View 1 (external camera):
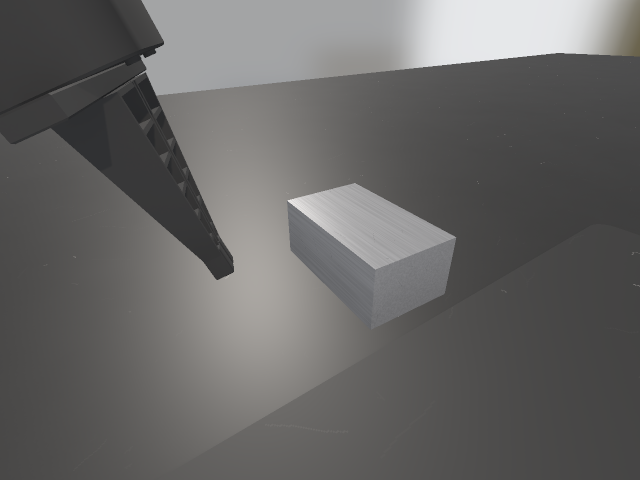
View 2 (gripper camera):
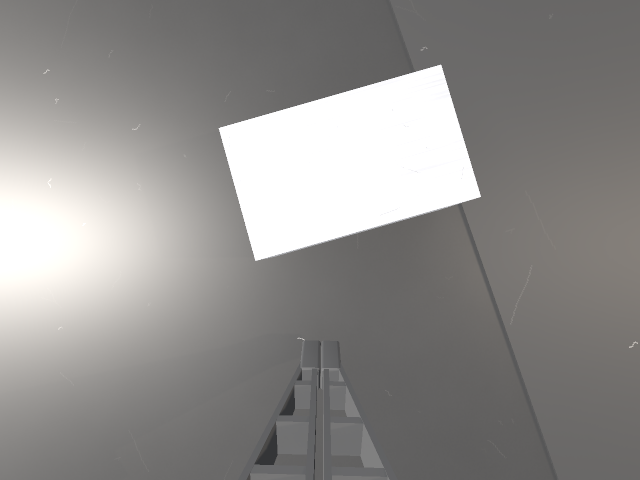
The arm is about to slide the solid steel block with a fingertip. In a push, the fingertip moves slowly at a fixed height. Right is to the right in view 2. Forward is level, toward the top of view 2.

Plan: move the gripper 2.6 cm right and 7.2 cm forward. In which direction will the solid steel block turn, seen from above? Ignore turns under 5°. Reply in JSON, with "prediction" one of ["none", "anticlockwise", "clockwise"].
{"prediction": "anticlockwise"}

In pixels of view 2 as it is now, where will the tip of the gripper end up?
(387, 166)

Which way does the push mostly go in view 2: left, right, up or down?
up

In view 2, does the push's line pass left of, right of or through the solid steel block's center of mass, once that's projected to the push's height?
Right of it

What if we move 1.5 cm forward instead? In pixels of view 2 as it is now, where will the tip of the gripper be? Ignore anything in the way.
(320, 309)

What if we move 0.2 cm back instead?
(320, 355)

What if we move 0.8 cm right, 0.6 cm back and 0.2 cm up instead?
(343, 368)
